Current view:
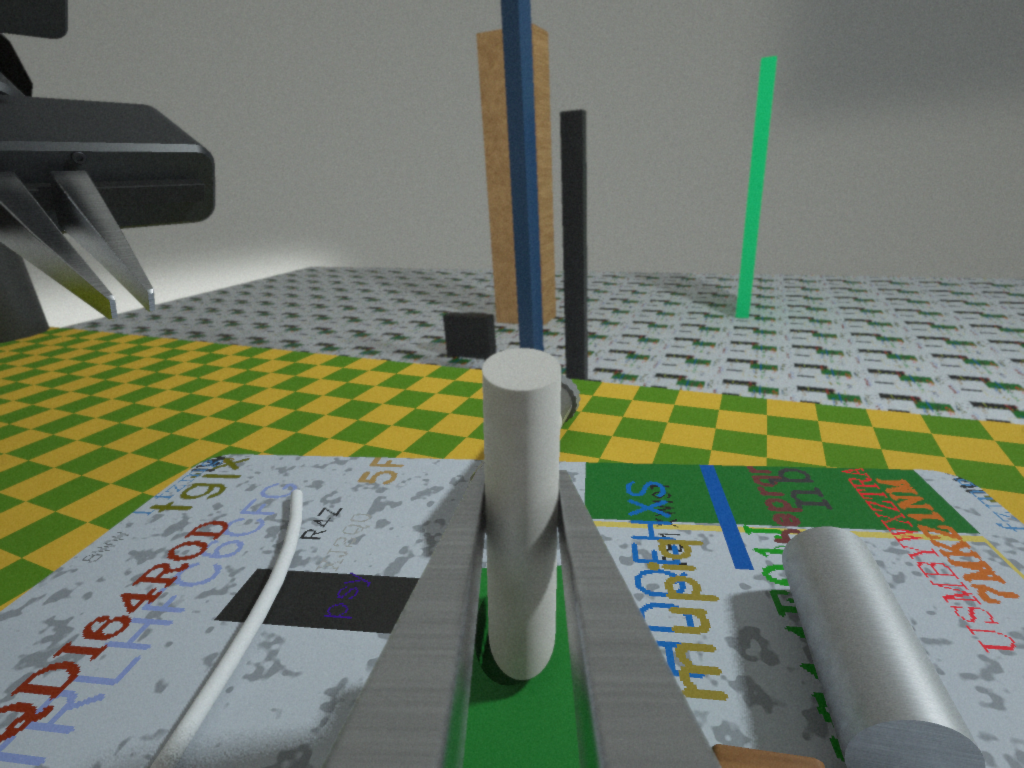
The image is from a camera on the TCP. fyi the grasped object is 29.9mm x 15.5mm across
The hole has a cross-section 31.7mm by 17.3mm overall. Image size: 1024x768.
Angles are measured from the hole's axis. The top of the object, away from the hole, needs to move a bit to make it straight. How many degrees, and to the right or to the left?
3° to the left

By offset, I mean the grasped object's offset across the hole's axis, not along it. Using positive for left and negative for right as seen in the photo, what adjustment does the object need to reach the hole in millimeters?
+2.9 mm

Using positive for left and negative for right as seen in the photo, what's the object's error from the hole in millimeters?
-2.9 mm

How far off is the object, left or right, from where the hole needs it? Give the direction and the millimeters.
2.9 mm right

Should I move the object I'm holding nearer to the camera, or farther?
I should move it farther.

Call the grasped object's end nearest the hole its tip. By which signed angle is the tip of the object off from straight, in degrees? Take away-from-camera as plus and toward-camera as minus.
-4°
